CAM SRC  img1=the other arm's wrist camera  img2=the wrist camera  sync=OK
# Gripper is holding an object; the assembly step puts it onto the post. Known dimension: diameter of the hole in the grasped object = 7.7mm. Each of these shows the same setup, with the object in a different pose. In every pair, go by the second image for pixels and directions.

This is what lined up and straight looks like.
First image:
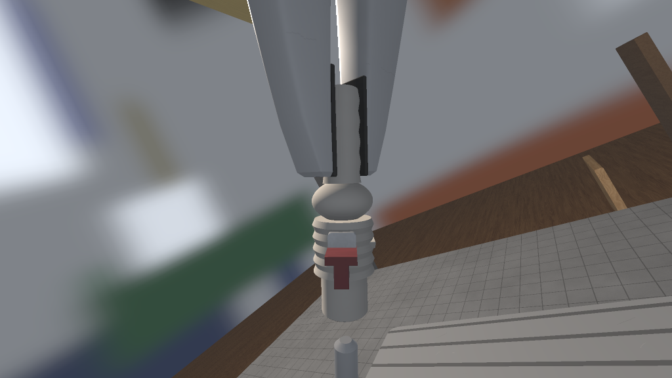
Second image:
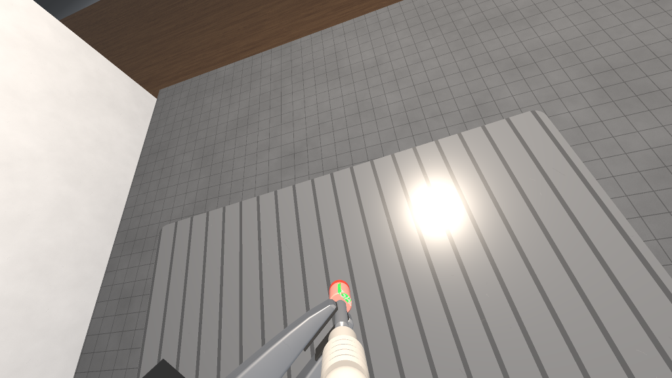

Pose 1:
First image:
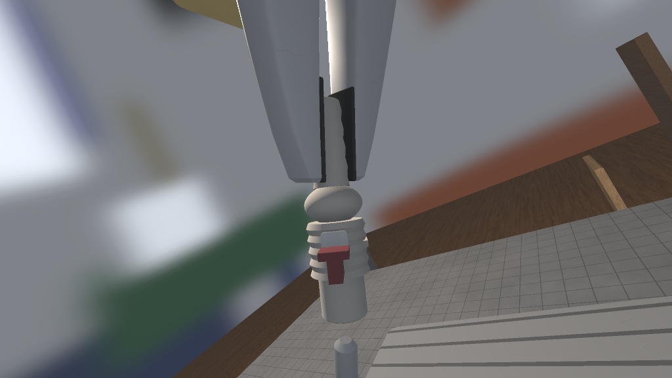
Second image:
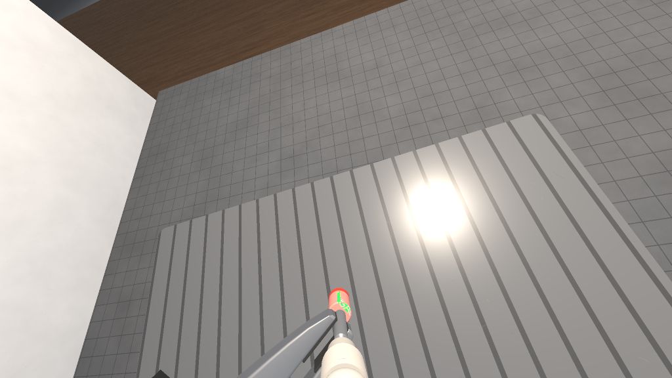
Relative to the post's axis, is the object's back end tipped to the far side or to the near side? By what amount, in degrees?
8° to the near side
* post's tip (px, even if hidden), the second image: (341, 342)
